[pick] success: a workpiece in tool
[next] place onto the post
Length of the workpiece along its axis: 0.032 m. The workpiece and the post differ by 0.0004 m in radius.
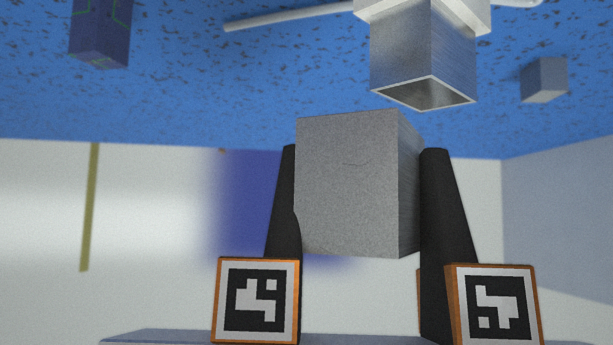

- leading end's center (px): (367, 129)
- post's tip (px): (425, 96)
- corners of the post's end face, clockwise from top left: (369, 90), (431, 74), (477, 102), (420, 112)
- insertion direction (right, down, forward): [0.03, -0.99, 0.11]
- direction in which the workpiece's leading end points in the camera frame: [0.02, -0.99, 0.12]
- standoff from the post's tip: 0.0143 m
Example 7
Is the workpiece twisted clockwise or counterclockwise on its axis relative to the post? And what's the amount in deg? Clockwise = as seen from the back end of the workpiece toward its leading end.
18.4° clockwise
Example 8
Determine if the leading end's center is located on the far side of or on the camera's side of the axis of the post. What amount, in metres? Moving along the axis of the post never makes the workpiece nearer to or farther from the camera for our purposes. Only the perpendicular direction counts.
0.0186 m to the camera's side
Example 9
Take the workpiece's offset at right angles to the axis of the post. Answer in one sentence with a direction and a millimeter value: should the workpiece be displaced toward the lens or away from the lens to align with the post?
It should be displaced 18.6 mm away from the lens.
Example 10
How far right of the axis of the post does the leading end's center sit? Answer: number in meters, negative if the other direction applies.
-0.0161
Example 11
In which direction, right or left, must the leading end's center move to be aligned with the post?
right
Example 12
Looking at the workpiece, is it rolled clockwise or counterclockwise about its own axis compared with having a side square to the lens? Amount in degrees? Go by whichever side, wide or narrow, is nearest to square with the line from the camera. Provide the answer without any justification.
16.9° counterclockwise
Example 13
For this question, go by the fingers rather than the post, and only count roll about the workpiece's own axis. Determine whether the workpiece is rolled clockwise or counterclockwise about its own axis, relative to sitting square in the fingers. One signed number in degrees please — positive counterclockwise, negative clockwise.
25.3
